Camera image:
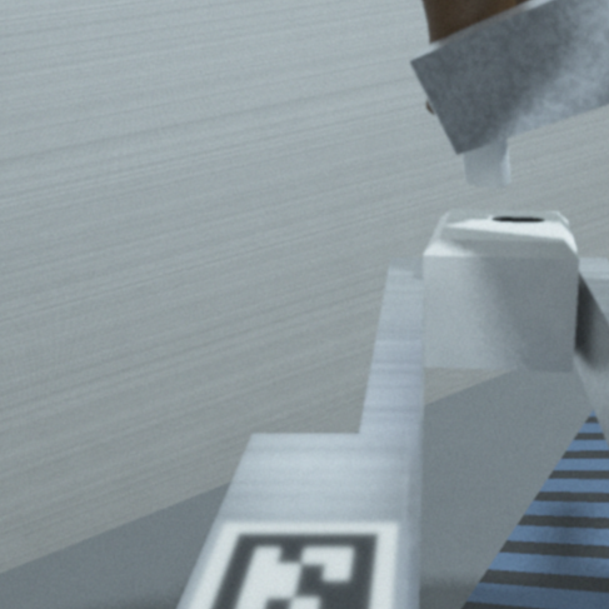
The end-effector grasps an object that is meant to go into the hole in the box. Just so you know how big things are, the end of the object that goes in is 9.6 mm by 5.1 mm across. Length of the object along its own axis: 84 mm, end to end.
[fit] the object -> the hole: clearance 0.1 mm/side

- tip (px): (487,181)
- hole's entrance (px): (517,219)
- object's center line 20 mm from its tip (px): (477,83)
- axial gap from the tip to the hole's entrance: 8 mm
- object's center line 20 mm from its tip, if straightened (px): (490,76)
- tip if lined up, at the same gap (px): (519,181)
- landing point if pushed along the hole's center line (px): (486,219)

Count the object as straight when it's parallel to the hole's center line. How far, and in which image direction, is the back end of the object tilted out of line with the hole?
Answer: 6° to the left

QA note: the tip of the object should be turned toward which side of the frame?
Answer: Left

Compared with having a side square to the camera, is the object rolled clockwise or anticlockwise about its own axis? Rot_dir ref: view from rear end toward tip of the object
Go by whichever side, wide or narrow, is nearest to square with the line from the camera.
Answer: clockwise

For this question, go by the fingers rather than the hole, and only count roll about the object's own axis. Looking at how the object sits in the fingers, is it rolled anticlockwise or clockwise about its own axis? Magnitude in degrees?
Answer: clockwise, 10°

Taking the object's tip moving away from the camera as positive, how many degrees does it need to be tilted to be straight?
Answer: -19°

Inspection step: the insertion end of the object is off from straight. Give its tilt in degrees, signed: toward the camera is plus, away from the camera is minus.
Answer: -19°

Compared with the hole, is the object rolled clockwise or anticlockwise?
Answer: clockwise

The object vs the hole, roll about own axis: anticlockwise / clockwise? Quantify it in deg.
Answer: clockwise, 27°
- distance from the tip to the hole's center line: 6 mm
